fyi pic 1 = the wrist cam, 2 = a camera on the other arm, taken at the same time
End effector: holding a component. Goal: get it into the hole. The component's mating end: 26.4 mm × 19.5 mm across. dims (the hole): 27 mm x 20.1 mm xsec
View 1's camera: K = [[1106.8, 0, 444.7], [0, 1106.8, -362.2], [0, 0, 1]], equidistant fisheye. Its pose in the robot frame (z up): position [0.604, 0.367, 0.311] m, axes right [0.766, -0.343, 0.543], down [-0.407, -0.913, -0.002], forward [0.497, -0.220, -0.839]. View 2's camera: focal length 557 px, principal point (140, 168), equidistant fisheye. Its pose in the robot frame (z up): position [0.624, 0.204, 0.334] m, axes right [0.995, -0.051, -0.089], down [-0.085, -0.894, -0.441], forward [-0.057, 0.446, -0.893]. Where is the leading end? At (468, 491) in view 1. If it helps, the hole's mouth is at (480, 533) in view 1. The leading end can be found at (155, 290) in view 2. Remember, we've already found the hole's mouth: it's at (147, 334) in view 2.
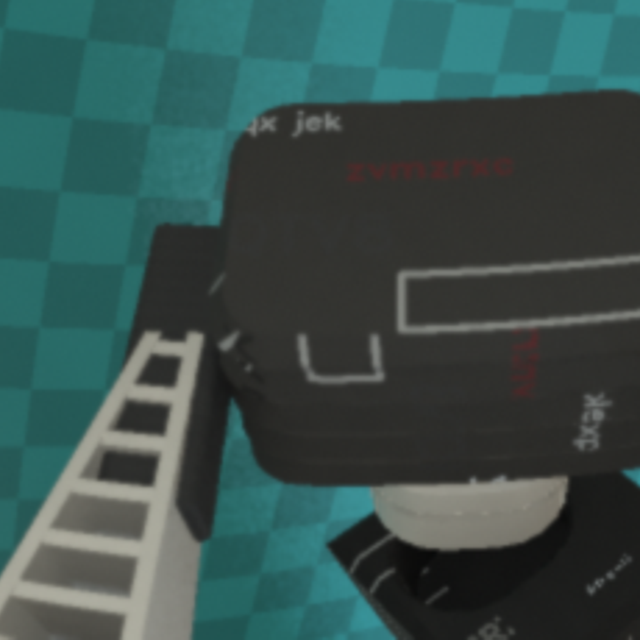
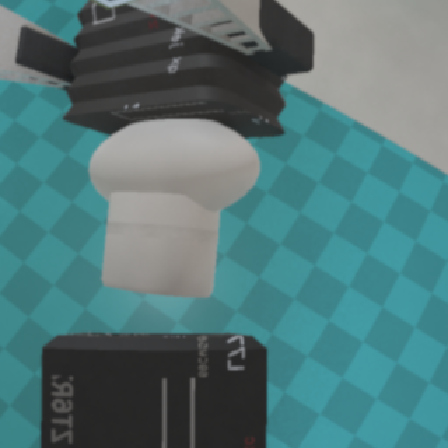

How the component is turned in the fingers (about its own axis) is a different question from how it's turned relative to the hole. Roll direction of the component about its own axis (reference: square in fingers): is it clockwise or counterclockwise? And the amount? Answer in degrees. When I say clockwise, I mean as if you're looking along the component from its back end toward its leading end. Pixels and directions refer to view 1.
2 degrees counterclockwise
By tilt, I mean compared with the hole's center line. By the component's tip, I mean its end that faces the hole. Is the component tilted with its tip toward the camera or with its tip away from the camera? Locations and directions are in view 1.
It's tilted 5° with its tip away from the camera.
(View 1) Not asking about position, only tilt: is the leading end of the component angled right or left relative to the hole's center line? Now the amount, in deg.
8 degrees left
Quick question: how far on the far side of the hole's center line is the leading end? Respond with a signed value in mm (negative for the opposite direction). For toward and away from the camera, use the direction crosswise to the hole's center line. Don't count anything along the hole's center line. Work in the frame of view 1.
2.6
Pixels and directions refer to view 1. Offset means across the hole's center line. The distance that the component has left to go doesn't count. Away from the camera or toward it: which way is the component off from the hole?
away
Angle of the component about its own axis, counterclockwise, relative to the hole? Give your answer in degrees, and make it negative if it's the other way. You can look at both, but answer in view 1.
-37
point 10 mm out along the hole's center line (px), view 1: (468, 507)
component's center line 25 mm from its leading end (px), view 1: (466, 412)
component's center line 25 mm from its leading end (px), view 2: (166, 180)
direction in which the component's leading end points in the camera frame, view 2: [-0.10, 0.98, -0.14]
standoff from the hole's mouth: 9.8 mm
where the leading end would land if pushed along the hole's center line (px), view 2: (155, 334)
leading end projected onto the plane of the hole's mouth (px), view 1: (480, 517)
